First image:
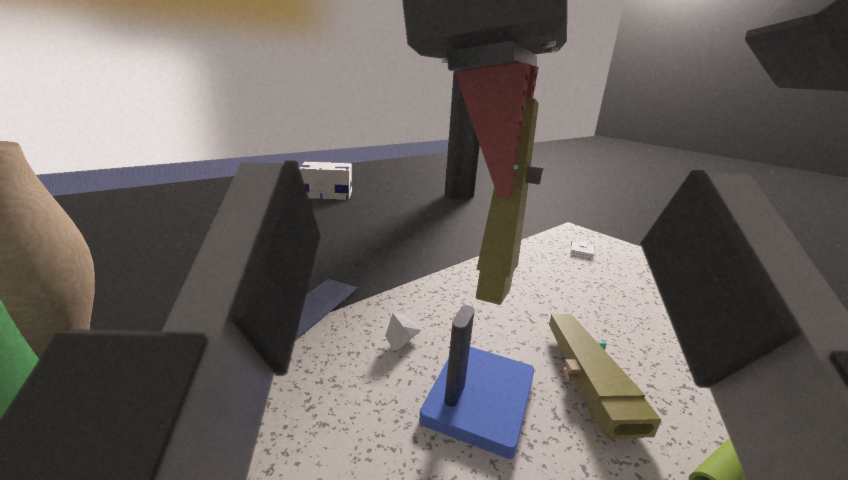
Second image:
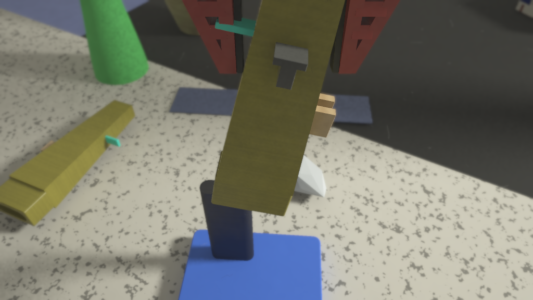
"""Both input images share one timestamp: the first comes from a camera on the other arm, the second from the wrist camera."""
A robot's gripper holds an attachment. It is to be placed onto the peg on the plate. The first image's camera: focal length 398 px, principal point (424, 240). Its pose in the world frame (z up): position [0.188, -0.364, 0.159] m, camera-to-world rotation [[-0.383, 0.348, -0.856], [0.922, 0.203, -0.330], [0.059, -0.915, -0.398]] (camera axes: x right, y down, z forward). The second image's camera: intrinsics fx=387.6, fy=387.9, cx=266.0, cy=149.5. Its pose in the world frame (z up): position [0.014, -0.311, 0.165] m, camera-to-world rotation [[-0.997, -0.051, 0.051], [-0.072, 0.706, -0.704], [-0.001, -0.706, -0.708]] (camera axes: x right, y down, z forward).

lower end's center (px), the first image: (493, 294)
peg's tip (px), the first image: (463, 315)
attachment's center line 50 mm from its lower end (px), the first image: (511, 188)
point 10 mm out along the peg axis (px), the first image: (466, 297)
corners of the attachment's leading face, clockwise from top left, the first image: (487, 284), (510, 290), (500, 305), (474, 299)
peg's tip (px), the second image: (225, 187)
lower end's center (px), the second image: (250, 196)
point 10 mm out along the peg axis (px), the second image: (223, 169)
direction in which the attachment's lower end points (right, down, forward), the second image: [-0.19, 0.69, 0.70]
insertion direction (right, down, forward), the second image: [0.00, 0.71, 0.71]
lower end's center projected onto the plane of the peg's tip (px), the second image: (250, 212)
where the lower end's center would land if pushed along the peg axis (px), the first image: (491, 310)
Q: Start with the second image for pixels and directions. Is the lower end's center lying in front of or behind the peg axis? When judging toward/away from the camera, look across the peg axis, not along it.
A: in front
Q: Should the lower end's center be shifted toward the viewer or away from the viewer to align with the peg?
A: away
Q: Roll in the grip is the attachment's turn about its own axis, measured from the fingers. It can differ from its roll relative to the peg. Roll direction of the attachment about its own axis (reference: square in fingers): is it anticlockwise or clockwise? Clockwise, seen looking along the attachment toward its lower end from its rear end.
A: clockwise
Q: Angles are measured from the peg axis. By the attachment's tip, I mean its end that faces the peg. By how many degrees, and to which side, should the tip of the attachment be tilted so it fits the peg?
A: 10.8° to the right
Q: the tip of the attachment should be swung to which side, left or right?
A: right
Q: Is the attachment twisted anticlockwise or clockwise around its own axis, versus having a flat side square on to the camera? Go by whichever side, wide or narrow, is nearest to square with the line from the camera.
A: anticlockwise
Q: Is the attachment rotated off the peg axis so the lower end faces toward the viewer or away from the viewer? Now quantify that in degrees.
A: away, 1.5 degrees
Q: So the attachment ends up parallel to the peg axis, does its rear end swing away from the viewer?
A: yes
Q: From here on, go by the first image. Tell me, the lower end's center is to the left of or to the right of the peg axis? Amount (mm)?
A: right, 12 mm
